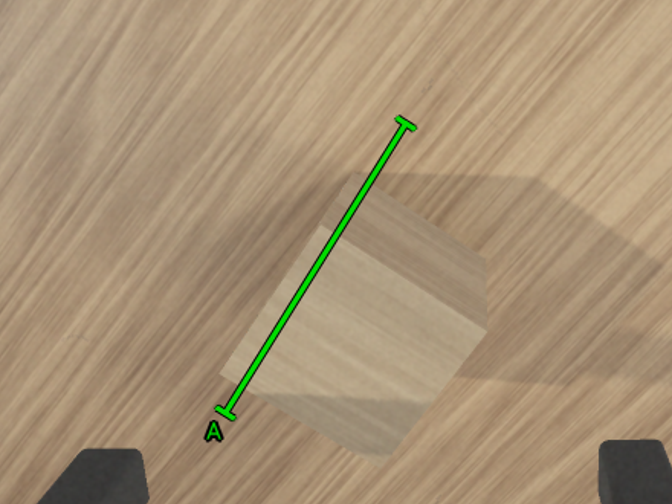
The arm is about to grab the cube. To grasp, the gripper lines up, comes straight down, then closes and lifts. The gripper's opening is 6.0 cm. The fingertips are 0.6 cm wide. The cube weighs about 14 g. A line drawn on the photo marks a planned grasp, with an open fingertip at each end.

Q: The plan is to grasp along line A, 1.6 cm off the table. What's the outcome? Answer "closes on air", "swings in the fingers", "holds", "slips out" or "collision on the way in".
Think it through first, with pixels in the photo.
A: Open fingertips: [225, 413] and [405, 123]
Way in: clear.
The fingers overlap it by 1.3 cm from their tips.
Width at the pads: 2.8 cm
Once gripped, the pads press on it head-on.
Weight: about 14 g
Center of mass: [366, 310], 1.1 cm horizontally from the middle of where it's gripped
The pads can hold that.
Answer: holds
